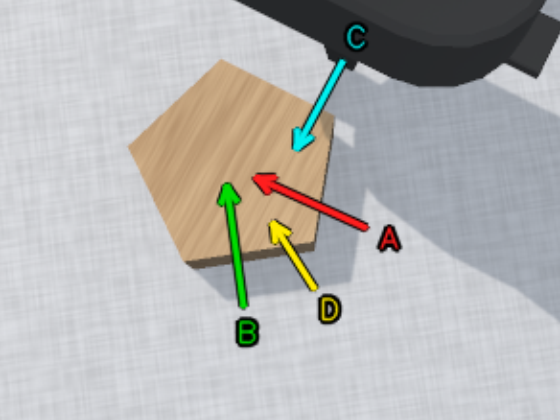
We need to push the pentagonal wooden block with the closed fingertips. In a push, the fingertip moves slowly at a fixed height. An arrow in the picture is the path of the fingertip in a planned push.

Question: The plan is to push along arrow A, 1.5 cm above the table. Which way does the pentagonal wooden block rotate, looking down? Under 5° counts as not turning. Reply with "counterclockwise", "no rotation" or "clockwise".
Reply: no rotation
